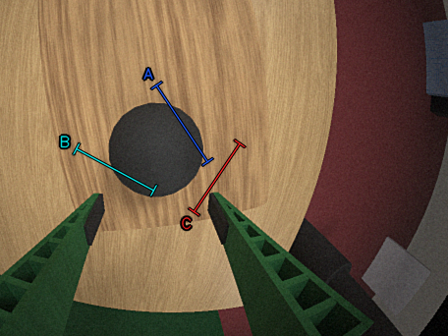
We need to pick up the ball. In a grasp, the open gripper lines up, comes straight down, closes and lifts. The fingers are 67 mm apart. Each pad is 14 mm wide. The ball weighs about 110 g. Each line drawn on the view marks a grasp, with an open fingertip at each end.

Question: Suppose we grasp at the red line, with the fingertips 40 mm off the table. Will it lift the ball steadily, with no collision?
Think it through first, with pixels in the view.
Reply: Open fingertips: (194, 211) and (239, 143)
Way in: clear.
Between the pads: nothing. They close 12 mm to the side of it.
Answer: No.
